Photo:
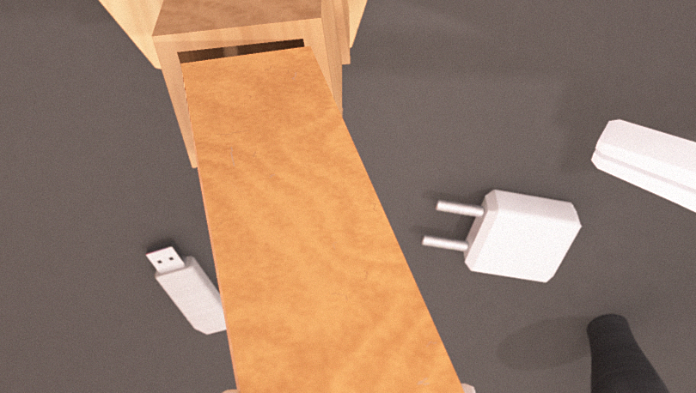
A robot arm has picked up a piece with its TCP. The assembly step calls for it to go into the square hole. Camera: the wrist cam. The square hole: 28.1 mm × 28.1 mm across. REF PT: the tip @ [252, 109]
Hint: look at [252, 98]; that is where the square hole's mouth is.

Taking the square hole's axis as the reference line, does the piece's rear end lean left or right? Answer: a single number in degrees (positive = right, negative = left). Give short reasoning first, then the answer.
Tip at [252, 109]
50 mm back along its center line: [296, 259]
If it were straight, that would be at [229, 275]
The difference has a component of 63.7 px right
At about 5.71 px/mm, that's 63.7 / 5.71 = 11.2 mm
Its rear end leans asin(11.2 / 50) = 13° that way, so its tip points left
So: 13
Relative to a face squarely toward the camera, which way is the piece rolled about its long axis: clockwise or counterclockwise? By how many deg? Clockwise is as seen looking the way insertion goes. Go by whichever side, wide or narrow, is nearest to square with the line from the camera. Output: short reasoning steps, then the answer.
Across its tip, its midline runs from [189, 119] to [313, 100]
Square to the camera, that would run from [191, 126] to [312, 93]
So it's rolled about 9° clockwise
So: Clockwise, 9 degrees
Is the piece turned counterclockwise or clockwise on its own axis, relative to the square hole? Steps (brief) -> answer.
Across its tip, its midline runs from [189, 119] to [313, 100]
Matched to the square hole, that would run from [190, 124] to [312, 95]
So it's rolled about 6° clockwise
So: Clockwise
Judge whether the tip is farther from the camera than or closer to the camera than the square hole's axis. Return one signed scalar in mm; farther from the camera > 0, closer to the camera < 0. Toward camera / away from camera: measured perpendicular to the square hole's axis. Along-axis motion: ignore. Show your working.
Tip at [252, 109], square hole at [252, 98]
Gap along the axis ≈ 7.4 mm
Pushed straight in, it lands at [254, 91]
Its miss has a component of 7.3 px closer to the camera
Scale that way ≈ 3.61 px/mm
Offset = 7.3 / 3.61 = 2.0 mm
So: -2.0
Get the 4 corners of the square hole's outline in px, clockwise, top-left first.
[176, 52], [303, 38], [321, 140], [206, 151]
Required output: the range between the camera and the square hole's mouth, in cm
19.3 cm
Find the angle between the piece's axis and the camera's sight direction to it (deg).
33 degrees
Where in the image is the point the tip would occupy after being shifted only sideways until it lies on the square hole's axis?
[249, 117]
